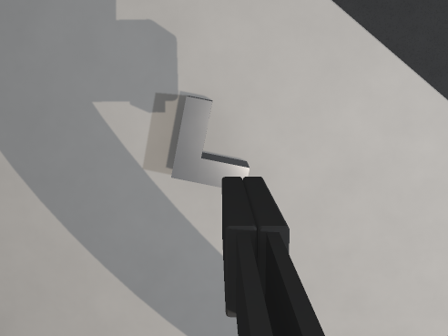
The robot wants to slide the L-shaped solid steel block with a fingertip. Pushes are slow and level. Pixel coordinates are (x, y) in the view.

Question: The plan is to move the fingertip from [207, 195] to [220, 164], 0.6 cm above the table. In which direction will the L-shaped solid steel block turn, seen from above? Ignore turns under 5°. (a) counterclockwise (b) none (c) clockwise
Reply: a
